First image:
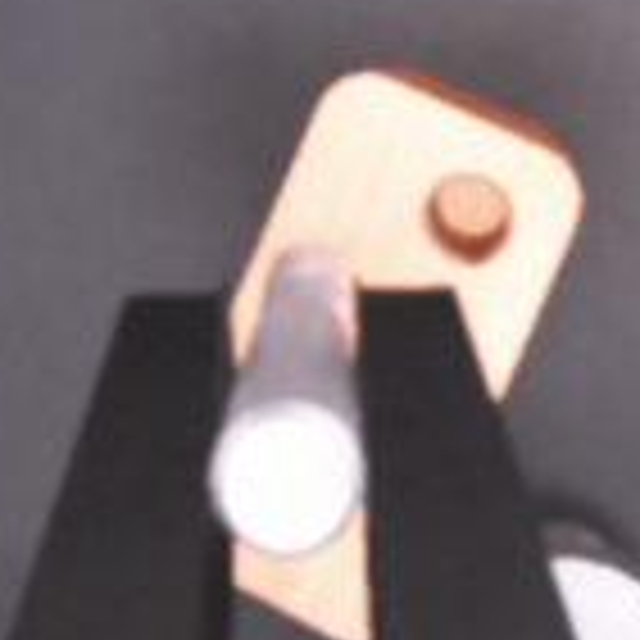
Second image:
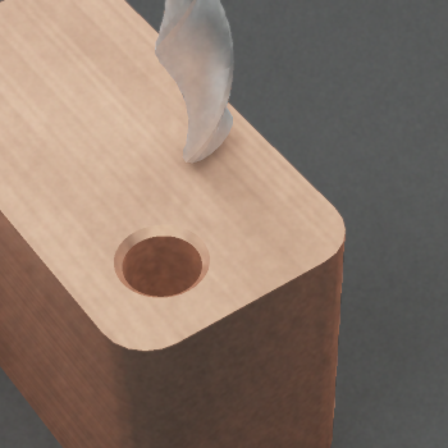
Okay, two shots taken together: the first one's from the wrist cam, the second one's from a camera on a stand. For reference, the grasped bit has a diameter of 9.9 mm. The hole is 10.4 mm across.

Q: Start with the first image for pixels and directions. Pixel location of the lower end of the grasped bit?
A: (307, 262)

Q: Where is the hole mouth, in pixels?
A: (467, 219)

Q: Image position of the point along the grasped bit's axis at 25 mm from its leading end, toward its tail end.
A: (303, 300)

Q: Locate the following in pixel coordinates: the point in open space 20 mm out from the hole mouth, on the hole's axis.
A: (460, 243)

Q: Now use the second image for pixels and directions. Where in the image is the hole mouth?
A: (161, 260)

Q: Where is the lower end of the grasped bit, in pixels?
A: (208, 137)

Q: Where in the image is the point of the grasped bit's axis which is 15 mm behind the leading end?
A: (196, 65)

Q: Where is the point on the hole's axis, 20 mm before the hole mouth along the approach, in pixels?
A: (153, 150)

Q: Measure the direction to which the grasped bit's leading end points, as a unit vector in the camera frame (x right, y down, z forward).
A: [0.11, 0.50, 0.86]

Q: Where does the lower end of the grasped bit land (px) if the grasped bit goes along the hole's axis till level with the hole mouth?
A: (208, 143)

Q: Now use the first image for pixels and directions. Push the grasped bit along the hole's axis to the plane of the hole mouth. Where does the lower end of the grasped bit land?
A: (308, 260)

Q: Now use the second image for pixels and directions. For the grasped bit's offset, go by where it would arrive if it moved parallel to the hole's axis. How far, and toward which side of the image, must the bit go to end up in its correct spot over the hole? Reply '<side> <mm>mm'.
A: left 6.9mm

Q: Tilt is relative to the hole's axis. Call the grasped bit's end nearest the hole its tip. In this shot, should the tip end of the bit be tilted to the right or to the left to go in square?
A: It should be tilted to the left.

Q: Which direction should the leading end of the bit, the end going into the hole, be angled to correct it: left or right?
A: left

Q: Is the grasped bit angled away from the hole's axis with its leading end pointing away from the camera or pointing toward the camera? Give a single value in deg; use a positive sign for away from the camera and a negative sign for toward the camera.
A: 7

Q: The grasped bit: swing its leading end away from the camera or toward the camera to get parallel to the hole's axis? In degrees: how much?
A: 7° toward

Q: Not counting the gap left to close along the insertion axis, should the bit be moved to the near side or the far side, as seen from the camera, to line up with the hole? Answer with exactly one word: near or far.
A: near

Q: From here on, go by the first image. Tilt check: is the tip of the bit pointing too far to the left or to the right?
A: left

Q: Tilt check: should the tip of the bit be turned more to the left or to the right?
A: right

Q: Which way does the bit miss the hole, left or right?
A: left

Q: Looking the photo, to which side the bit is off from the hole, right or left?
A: Left
